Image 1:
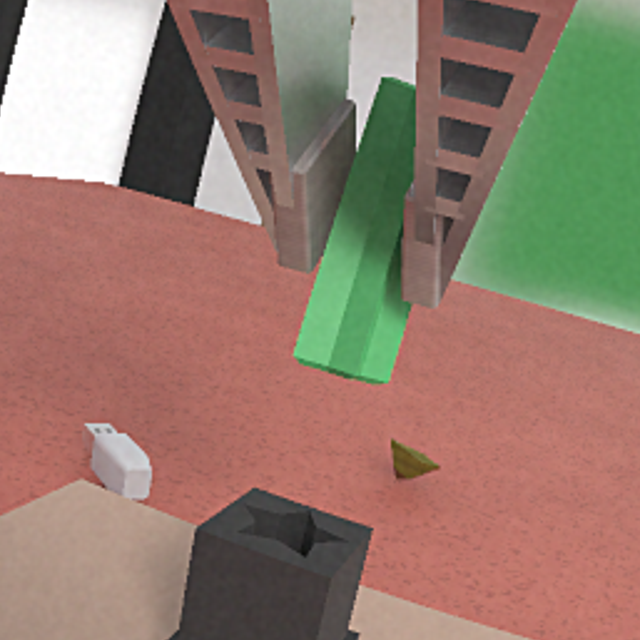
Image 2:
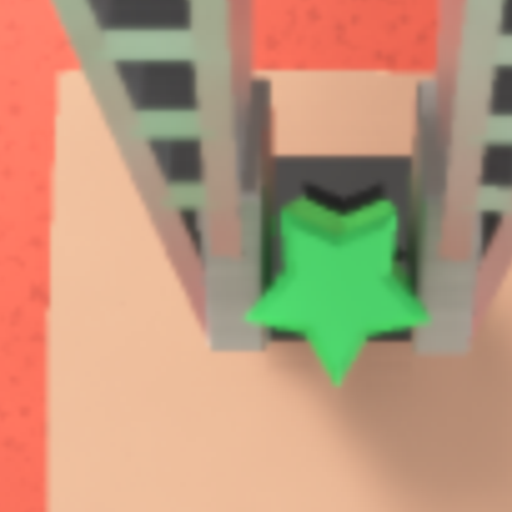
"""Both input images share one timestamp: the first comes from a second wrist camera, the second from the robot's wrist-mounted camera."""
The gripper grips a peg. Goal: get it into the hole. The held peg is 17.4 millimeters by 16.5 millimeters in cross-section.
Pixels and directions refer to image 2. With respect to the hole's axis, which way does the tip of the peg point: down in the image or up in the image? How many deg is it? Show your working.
Tip at [343, 256]
30 mm back along its center line: [340, 274]
If it were straight, that would be at [343, 222]
The difference has a component of 51.3 px down in the image
At about 9.44 px/mm, that's 51.3 / 9.44 = 5.4 mm
Its top leans asin(5.4 / 30) = 10° that way, so its tip points up in the image
=> Up, 10°
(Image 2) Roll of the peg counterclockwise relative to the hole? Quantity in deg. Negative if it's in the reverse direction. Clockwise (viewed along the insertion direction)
0
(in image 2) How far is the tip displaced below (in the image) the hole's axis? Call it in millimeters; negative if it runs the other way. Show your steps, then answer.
Tip at [343, 256], hole at [343, 236]
Gap along the axis ≈ 26.4 mm
Pushed straight in, it lands at [343, 277]
Its miss has a component of 41.3 px down in the image
Scale that way ≈ 6.74 px/mm
Offset = 41.3 / 6.74 = 6.1 mm
=> +6.1
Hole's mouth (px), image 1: [289, 528]
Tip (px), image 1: [334, 372]
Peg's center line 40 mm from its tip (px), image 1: [405, 144]
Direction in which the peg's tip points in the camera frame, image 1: [-0.29, 0.96, -0.04]
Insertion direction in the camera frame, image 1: [-0.26, 0.96, 0.14]
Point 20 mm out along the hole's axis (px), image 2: [343, 216]
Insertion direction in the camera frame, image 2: [-0.10, 0.01, 0.99]
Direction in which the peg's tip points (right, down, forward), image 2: [-0.09, -0.18, 0.98]
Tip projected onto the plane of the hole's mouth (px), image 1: [300, 517]
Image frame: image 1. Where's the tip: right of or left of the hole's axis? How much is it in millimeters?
Right, 1.5 mm
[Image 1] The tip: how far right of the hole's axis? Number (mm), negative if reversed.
+1.5
